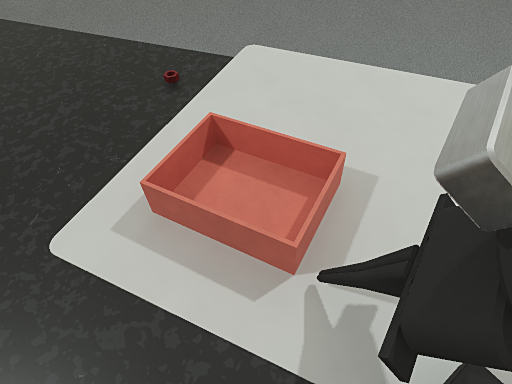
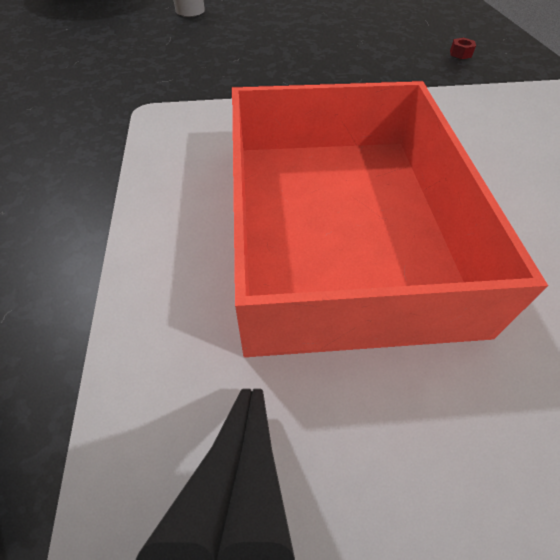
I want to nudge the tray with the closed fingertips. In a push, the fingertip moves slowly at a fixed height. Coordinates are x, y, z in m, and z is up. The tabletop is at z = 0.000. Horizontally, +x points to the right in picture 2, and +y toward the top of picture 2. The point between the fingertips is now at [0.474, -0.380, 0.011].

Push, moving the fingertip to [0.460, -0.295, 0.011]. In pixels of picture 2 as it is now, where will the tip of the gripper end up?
[232, 238]

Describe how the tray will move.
It slides, and turns clockwise by about 25° (seen from above).
